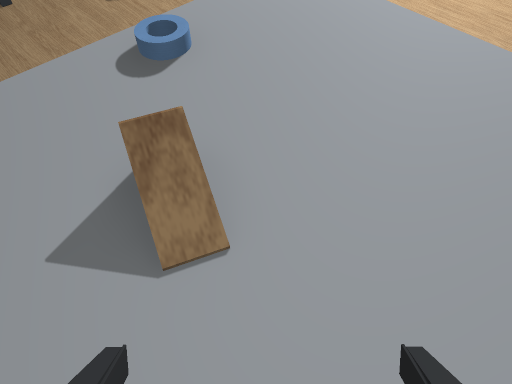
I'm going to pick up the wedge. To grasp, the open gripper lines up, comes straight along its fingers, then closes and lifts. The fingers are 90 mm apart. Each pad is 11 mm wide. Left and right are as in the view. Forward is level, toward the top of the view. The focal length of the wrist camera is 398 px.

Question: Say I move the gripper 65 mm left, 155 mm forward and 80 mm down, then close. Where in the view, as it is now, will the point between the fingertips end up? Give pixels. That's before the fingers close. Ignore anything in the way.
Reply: (172, 171)

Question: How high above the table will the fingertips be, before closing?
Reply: 10 mm

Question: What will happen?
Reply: It's held firmly, and lifts cleanly.

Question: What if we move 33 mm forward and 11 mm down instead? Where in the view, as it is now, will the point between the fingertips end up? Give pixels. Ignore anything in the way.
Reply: (262, 282)

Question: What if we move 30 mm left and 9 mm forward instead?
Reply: (175, 332)

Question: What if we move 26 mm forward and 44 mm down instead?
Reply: (262, 328)

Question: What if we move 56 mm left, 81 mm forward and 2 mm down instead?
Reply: (140, 178)

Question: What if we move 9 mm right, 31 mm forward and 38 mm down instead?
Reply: (283, 311)

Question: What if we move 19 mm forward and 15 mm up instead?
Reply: (262, 285)
